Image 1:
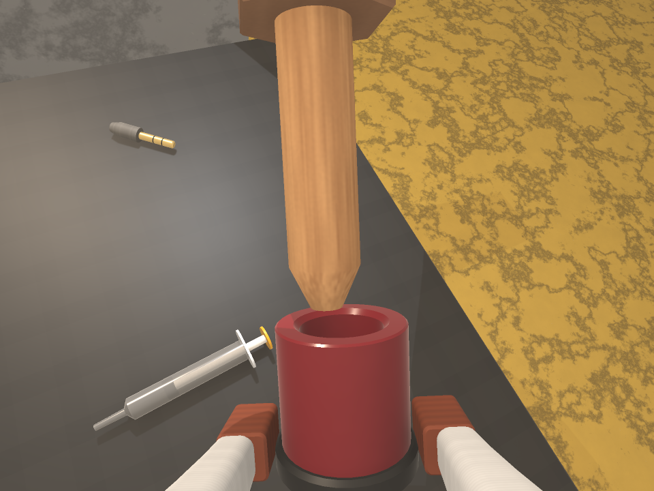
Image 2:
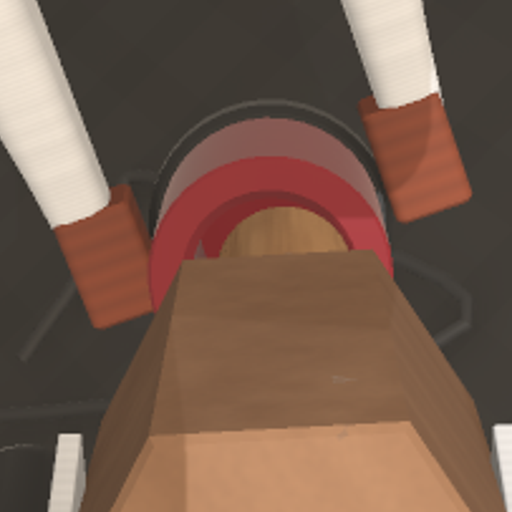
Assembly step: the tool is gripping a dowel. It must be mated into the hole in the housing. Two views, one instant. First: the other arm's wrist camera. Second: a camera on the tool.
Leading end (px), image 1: [326, 306]
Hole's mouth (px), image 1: [341, 321]
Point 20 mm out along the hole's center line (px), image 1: [336, 223]
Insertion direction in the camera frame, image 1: [0.05, 0.99, 0.13]
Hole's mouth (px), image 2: [270, 277]
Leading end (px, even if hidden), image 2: [284, 253]
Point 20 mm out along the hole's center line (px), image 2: [270, 327]
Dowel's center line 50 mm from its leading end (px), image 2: [287, 397]
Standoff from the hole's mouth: 4 mm
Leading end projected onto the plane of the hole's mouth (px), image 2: [284, 244]
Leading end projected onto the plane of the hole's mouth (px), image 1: [327, 326]

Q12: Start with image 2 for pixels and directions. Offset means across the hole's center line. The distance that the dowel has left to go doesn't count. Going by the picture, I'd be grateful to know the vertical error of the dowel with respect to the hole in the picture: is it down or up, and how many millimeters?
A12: Up, 4 mm

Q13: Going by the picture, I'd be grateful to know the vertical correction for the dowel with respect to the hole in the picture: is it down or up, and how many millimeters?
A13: Down, 4 mm
